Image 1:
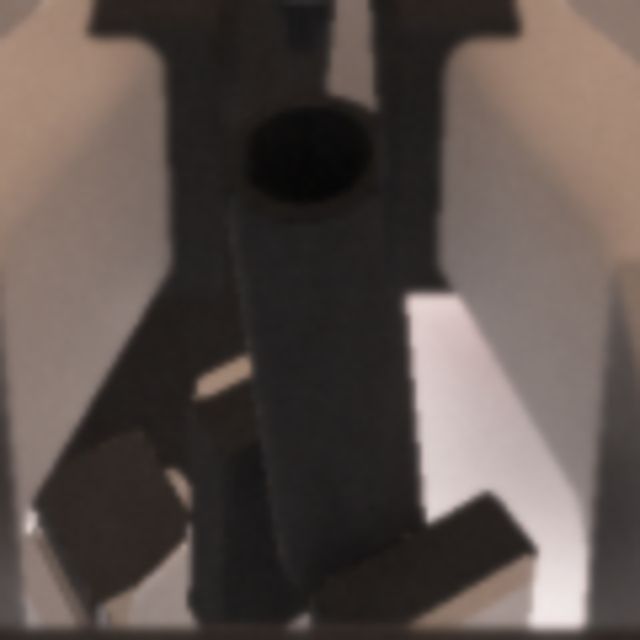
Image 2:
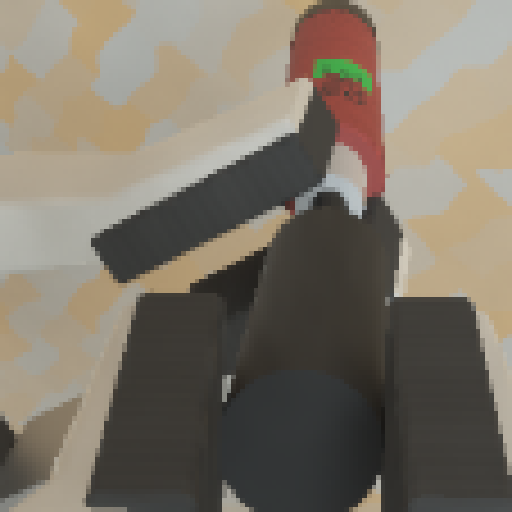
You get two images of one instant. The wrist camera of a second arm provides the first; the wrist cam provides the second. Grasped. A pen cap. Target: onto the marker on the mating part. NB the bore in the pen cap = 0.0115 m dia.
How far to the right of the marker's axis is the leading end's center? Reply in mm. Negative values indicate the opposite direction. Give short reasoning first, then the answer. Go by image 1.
Leading end at (307,153), marker at (304,39)
Gap along the axis ≈ 12.8 mm
Pushed straight on, it lands at (307,38)
Its miss has a component of 2.3 px to the right
Scale that way ≈ 12.06 px/mm
Offset = 2.3 / 12.06 = 0.2 mm
So: 0.2

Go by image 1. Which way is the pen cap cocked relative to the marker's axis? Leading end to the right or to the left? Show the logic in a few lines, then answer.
Leading end at (307,153)
50 mm back along its center line: (349,517)
If it were straight, that would be at (306,524)
The difference has a component of 43.3 px to the right
At about 9.96 px/mm, that's 43.3 / 9.96 = 4.3 mm
Its back end leans asin(4.3 / 50) = 5° that way, so its leading end points to the left
So: Left
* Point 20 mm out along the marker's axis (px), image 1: (304,215)
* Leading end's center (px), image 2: (326,264)
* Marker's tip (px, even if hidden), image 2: (328,229)
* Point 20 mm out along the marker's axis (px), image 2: (325,290)
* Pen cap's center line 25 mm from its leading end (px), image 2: (316,336)
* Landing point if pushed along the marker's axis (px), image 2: (328,227)

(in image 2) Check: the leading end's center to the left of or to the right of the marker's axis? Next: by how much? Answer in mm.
0.0 mm
